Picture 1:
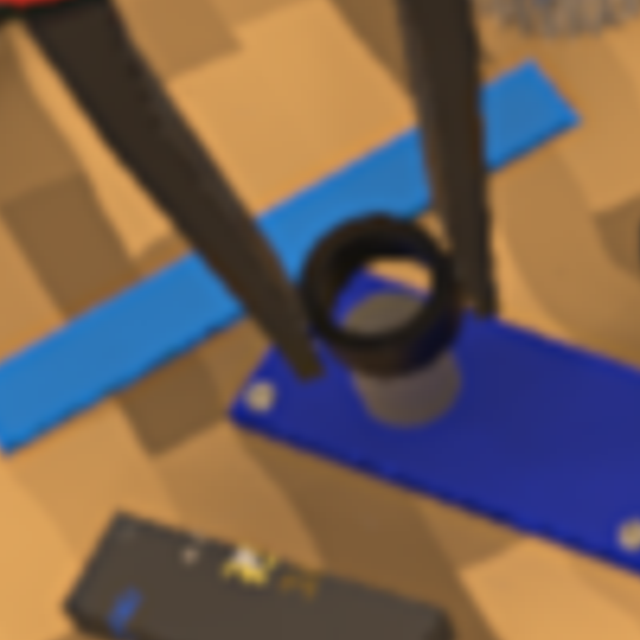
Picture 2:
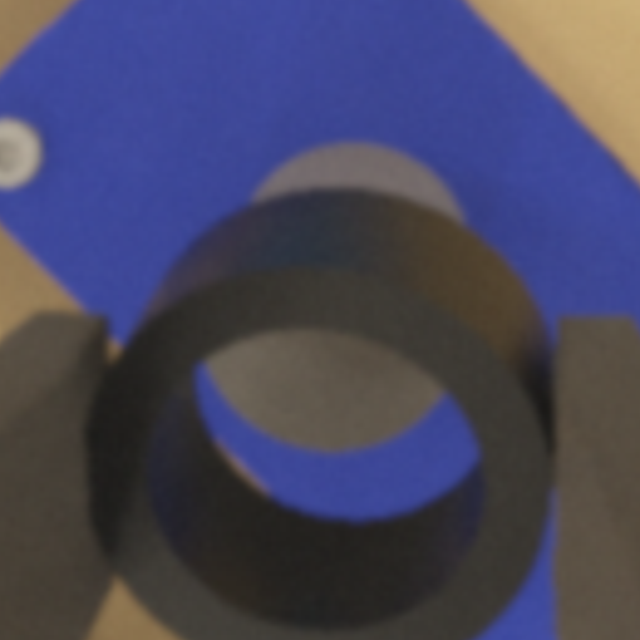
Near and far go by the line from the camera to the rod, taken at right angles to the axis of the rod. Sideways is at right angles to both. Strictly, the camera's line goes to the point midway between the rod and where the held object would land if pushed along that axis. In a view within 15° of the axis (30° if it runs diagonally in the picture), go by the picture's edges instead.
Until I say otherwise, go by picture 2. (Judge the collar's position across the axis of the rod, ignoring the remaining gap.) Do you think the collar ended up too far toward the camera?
No
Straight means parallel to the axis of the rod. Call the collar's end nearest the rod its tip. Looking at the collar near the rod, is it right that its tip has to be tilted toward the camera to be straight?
No
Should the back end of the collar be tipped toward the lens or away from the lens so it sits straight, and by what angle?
Toward the lens, 10°
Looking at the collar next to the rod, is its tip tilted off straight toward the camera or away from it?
Its tip is tilted off toward the camera.
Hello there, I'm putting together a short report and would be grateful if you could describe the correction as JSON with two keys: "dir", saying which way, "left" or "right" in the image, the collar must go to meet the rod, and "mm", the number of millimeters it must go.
{"dir": "left", "mm": 2.4}
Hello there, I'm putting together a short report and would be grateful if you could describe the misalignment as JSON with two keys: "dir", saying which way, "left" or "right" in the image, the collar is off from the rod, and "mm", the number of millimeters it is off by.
{"dir": "right", "mm": 2.4}
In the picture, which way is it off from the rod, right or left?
right
